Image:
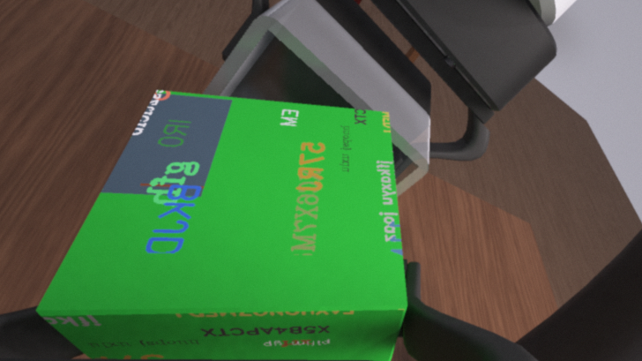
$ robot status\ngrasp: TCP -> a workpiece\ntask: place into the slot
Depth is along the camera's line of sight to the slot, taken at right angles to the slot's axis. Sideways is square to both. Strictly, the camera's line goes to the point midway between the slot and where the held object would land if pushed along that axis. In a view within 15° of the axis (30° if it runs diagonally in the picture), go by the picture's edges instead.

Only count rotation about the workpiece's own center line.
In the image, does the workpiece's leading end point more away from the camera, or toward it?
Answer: away
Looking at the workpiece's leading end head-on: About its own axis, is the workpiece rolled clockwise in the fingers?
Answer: no
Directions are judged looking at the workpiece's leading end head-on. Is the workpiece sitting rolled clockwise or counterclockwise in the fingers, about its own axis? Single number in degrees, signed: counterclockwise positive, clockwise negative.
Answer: 11
